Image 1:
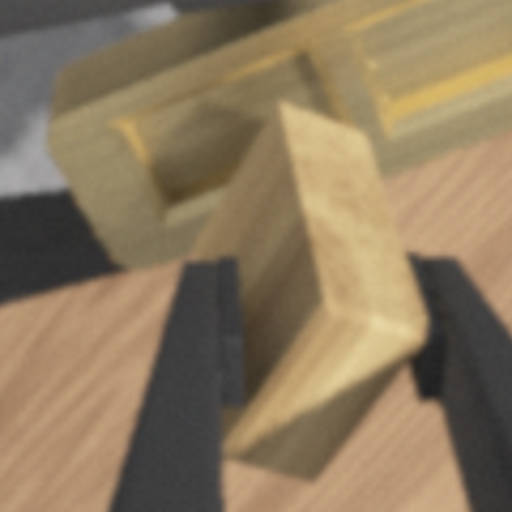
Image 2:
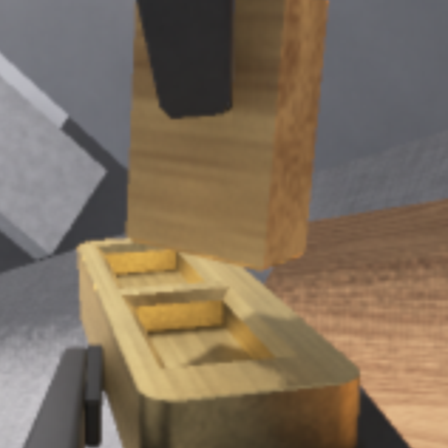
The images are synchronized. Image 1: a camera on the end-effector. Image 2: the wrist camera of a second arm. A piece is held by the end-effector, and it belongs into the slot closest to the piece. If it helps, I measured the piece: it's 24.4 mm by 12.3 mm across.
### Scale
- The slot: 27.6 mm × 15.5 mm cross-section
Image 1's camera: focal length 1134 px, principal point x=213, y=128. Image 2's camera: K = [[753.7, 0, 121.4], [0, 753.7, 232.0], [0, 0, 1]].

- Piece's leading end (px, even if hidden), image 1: x=276, y=186
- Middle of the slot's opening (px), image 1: x=236, y=138
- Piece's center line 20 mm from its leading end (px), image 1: x=297, y=289
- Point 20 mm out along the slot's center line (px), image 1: x=247, y=221
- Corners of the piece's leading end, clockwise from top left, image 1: x=281, y=105, x=354, y=133, x=272, y=259, x=202, y=236
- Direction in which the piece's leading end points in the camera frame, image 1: [-0.08, -0.55, 0.83]
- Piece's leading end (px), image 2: x=213, y=249
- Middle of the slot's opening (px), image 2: x=199, y=322
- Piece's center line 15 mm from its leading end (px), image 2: x=219, y=151
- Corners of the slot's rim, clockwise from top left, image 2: x=133, y=297, x=222, y=290, x=282, y=352, x=169, y=362
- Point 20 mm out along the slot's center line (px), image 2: x=198, y=191
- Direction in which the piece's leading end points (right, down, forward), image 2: [-0.04, 0.97, 0.22]
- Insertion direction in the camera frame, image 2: [0.03, 0.97, 0.24]
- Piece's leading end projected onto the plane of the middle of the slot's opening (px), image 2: x=213, y=312
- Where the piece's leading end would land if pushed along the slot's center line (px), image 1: x=269, y=146
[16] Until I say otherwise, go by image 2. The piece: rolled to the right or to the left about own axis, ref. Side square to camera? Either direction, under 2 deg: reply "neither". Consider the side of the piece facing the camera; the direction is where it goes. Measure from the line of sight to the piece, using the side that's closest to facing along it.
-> Left
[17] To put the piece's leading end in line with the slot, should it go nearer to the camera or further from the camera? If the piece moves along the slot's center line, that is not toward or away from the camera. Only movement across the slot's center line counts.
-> Nearer
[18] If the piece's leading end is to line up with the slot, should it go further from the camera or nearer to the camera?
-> Nearer
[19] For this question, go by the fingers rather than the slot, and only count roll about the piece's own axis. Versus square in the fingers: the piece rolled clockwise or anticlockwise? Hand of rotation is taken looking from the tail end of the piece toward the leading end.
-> Clockwise
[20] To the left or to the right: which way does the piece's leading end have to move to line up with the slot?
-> Left
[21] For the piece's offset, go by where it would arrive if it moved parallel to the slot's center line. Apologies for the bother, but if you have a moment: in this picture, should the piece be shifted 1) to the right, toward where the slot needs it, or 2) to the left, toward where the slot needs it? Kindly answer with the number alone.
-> 2
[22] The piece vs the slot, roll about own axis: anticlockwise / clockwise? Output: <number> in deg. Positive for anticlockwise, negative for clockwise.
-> 40.5
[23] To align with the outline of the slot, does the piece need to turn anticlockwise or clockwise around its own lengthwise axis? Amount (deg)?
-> Clockwise, 40.5 deg
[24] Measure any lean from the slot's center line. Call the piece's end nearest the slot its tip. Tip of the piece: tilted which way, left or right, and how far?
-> 3.7° to the left
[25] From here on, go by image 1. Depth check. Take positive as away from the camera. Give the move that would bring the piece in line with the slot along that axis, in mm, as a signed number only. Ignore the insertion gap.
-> -2.1
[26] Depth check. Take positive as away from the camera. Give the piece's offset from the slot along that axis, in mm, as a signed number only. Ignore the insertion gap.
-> +2.1
